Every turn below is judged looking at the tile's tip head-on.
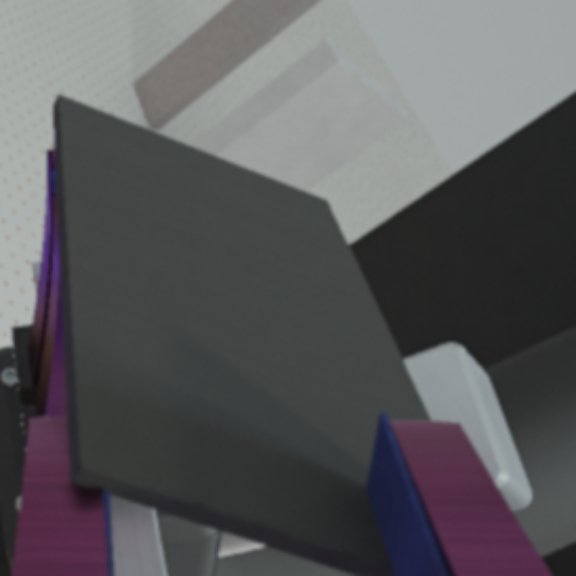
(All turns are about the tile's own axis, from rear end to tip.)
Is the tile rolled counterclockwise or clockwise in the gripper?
counterclockwise

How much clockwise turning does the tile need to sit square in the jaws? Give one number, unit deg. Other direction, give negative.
23
